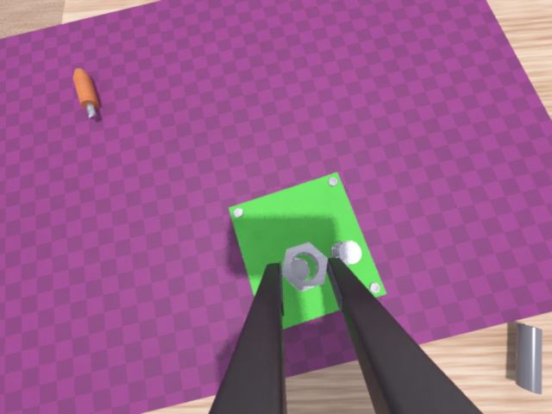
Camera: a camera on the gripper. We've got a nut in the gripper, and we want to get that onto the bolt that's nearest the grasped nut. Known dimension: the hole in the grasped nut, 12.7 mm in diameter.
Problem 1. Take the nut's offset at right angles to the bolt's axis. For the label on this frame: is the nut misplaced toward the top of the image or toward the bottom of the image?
Top
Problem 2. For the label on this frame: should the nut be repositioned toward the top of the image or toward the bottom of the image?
Bottom
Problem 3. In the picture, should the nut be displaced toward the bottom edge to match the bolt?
Yes
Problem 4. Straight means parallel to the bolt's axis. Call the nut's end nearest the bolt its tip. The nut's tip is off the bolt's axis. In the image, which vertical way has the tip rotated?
Down
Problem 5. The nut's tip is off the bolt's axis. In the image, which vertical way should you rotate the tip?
Up
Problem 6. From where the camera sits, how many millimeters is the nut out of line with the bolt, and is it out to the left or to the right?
2 mm, to the right
